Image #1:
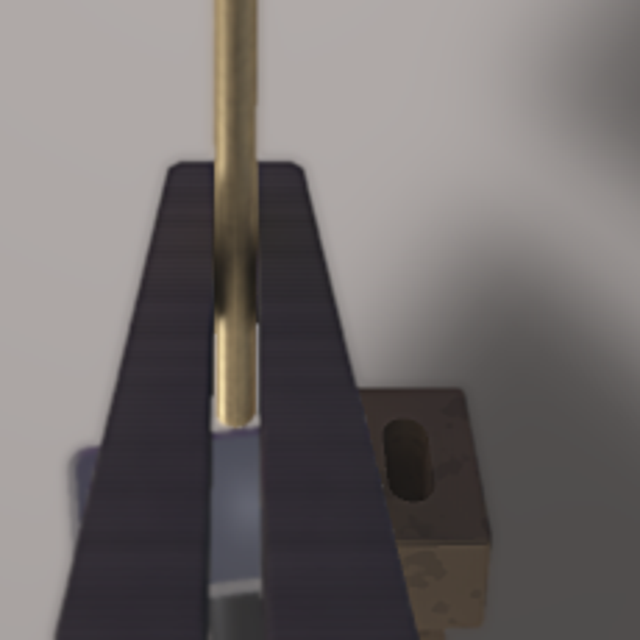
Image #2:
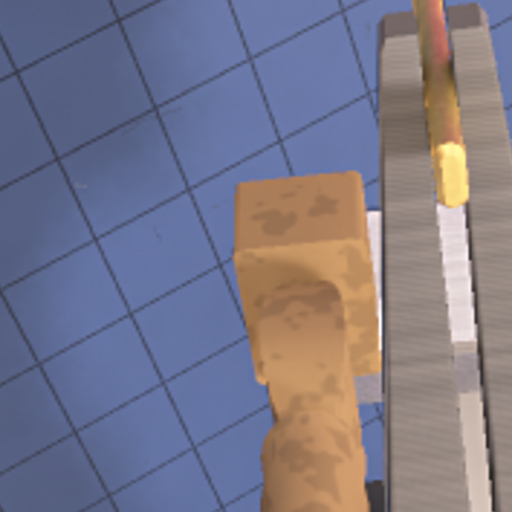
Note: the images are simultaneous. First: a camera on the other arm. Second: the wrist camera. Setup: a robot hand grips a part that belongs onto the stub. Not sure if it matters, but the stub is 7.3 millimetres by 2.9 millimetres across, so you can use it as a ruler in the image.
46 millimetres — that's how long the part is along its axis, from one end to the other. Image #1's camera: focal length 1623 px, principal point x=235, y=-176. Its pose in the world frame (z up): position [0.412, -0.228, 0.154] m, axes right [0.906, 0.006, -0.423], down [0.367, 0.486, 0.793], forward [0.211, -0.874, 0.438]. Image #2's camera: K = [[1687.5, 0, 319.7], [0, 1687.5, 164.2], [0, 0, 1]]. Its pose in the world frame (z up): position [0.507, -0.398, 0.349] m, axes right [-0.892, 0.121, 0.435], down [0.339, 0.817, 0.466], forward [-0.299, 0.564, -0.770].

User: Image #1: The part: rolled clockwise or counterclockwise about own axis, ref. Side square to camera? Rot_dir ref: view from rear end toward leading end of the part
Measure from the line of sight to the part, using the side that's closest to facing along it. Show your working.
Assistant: Across its leading end, its midline runs from x=337, y=459 to x=479, y=458
Square to the camera, that would run from x=337, y=451 to x=479, y=467
So it's rolled about 9° clockwise
So: clockwise
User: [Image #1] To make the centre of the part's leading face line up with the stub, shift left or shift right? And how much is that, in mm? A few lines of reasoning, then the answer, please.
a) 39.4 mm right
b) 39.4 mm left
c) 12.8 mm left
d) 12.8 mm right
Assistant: Leading end at x=408, y=459, stub at x=235, y=396
Gap along the axis ≈ 6.7 mm
Pushed straight on, it lands at x=412, y=392
Its miss has a component of 176.7 px right
Scale that way ≈ 13.76 px/mm
Offset = 176.7 / 13.76 = 12.8 mm
So: c
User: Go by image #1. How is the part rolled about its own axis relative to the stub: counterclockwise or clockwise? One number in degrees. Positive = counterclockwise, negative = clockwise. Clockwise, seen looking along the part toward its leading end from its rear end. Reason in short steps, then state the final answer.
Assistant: Across its leading end, its midline runs from x=337, y=459 to x=479, y=458
Matched to the stub, that would run from x=337, y=459 to x=479, y=459
So it's rolled about 1° clockwise
So: -1
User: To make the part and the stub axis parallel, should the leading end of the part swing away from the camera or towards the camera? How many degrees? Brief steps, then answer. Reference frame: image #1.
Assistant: Leading end at x=408, y=459
10 mm back along its center line: x=402, y=552
If it were straight, that would be at x=402, y=552
The difference has a component of 0.0 px towards the camera
At about 10.84 px/mm, that's 0.0 / 10.84 = 0.0 mm
Its rear end leans asin(0.0 / 10) = 0° that way
So: 0°
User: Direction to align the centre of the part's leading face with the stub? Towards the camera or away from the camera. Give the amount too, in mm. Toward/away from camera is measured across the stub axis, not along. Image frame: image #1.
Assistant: towards, 1.3 mm
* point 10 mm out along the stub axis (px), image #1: x=235, y=494
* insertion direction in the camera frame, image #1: [0.00, -0.90, -0.44]
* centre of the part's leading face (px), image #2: x=307, y=243
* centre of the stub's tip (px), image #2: x=451, y=181
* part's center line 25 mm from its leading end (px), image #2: x=313, y=461
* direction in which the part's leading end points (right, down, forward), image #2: [-0.02, -0.61, 0.79]
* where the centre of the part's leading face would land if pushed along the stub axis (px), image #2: x=306, y=194
